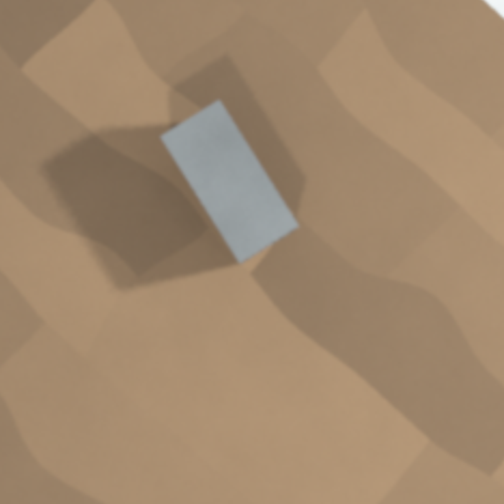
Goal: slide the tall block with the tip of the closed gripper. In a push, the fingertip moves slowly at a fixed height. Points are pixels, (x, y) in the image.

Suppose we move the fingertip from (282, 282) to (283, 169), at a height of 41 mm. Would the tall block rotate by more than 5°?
Yes

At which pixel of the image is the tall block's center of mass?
(230, 186)

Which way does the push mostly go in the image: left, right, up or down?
up
